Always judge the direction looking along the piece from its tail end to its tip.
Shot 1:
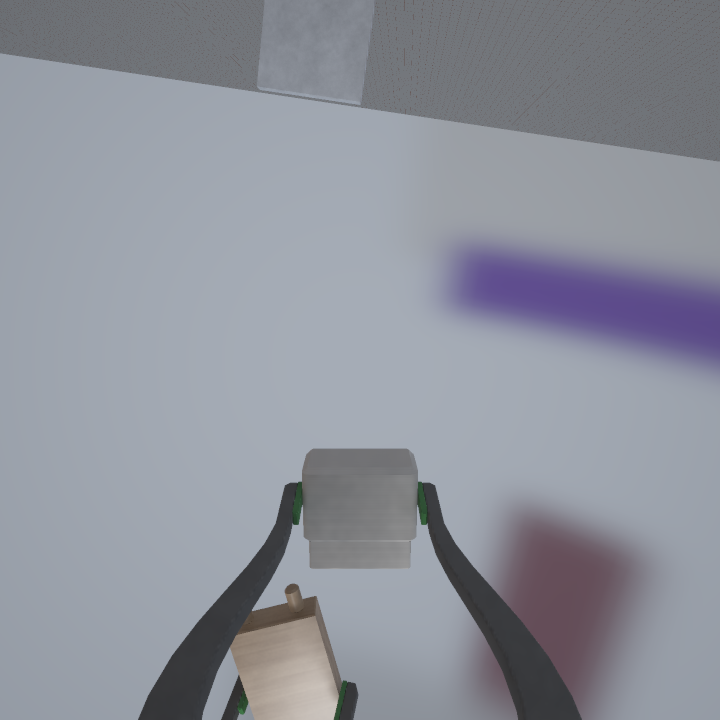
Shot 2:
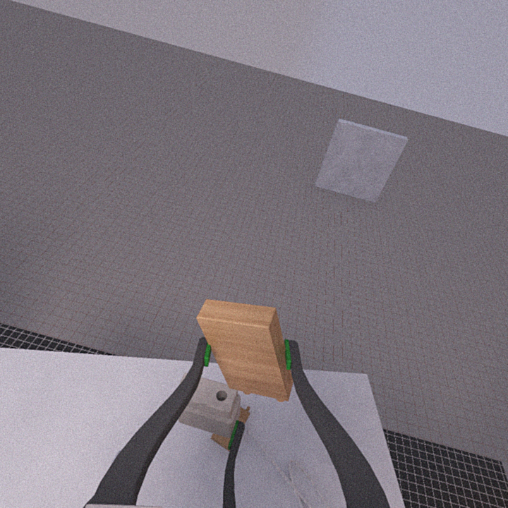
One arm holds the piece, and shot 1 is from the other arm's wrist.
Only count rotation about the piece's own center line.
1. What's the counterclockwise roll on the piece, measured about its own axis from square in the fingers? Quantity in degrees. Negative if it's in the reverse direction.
-17
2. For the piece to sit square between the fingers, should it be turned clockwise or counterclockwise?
Counterclockwise
